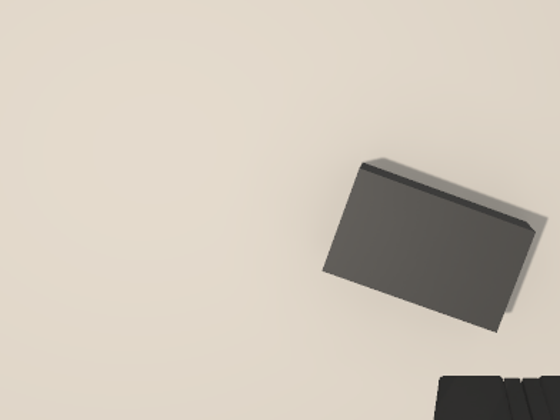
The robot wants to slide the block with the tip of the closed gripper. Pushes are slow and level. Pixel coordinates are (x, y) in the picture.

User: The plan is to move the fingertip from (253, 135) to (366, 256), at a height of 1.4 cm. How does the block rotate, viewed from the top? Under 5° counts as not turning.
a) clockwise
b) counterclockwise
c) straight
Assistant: b
